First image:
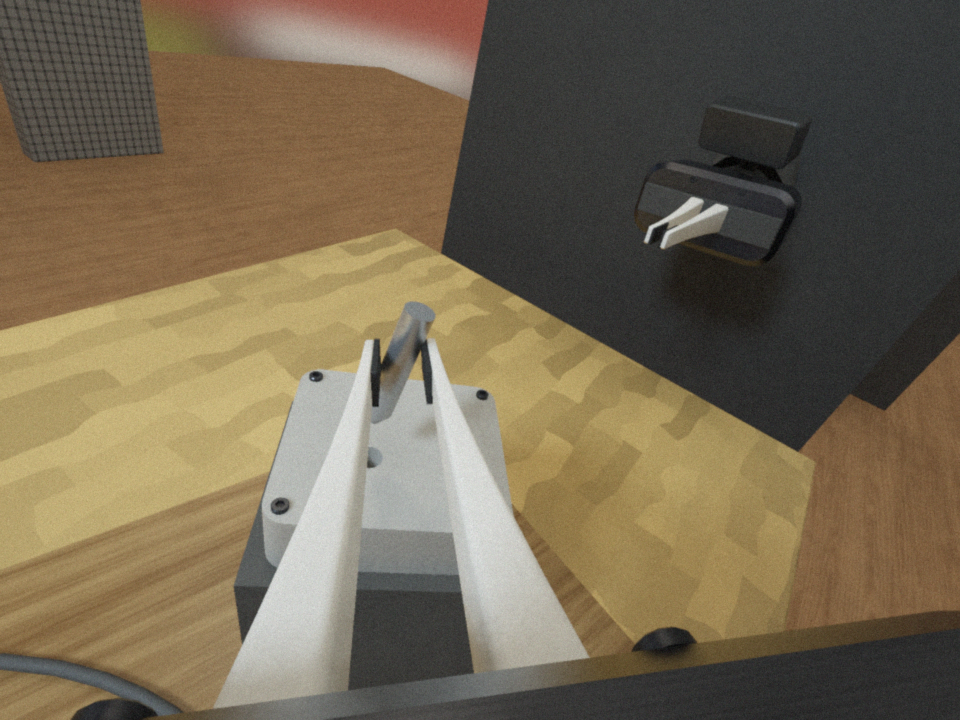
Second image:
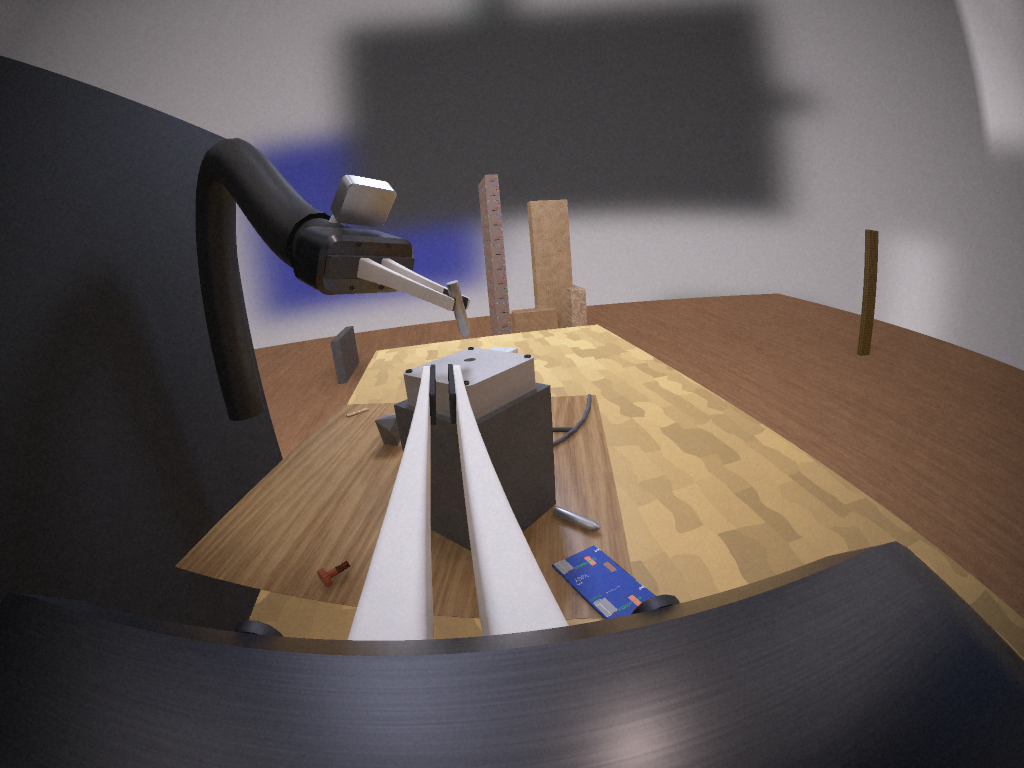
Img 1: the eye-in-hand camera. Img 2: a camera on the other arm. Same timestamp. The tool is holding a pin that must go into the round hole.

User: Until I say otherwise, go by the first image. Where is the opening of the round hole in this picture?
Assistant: [368, 457]
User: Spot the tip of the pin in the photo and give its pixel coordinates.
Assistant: [373, 420]
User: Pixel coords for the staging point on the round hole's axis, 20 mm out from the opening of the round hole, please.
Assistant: [374, 415]
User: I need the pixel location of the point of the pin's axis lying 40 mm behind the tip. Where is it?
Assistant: [415, 322]
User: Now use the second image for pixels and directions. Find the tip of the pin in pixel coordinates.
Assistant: [466, 336]
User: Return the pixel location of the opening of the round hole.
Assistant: [469, 359]
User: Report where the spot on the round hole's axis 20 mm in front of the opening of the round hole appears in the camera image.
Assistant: [467, 334]
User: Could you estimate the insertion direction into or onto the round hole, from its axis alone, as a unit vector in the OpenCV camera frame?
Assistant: [0.08, 0.94, 0.33]
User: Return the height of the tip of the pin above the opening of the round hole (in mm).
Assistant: 19 mm
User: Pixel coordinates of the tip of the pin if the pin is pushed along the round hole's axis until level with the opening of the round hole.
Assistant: [468, 359]
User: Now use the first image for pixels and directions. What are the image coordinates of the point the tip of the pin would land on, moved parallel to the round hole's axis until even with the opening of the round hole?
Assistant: [368, 459]
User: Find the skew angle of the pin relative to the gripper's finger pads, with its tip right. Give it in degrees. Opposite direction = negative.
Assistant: -19.7
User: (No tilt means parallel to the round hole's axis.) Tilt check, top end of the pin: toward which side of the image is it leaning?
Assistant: Right
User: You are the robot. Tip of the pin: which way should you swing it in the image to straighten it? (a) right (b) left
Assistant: a
